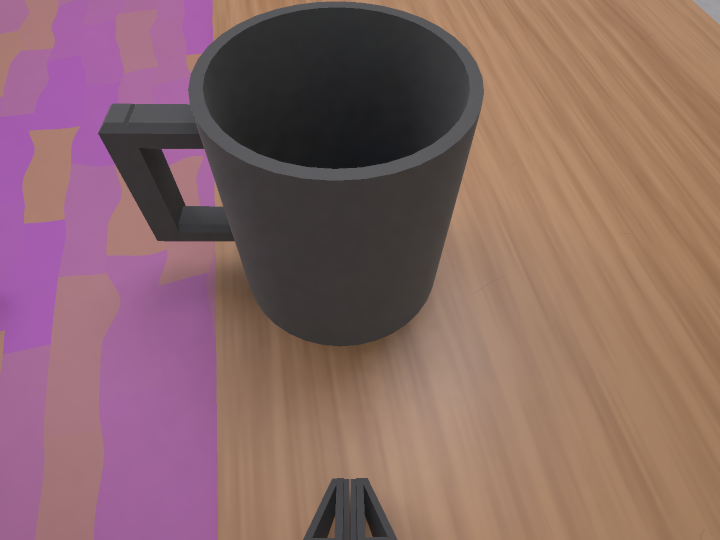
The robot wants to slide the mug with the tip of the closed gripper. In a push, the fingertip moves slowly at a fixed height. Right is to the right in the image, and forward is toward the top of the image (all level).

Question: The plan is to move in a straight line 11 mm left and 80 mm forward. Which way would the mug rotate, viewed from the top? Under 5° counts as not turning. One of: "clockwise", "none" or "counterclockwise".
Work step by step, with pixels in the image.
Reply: The push goes from (349, 491) to (324, 262).
In the image, it goes mostly up.
The center of mass is at (322, 200). Projected to the push's height, it's at (325, 252).
The push's line passes through the center of mass.
Pushing up, through the center of mass, slides it with almost no turn.
Answer: none
